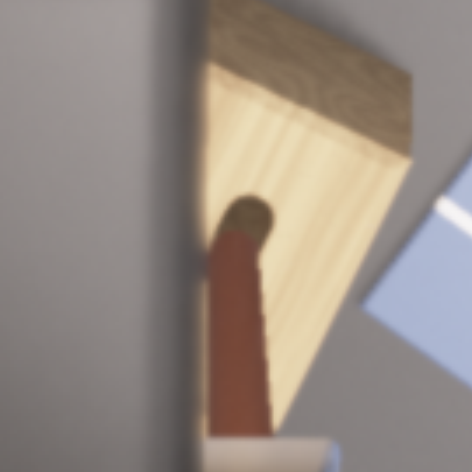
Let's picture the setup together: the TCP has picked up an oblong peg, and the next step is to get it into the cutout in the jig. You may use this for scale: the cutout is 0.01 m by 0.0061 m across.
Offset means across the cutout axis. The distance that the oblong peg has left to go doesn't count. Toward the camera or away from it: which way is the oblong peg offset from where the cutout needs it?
Toward
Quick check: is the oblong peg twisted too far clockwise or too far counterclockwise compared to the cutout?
counterclockwise
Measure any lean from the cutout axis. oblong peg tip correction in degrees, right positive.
6
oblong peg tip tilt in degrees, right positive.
-6
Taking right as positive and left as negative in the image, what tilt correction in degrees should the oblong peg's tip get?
6°
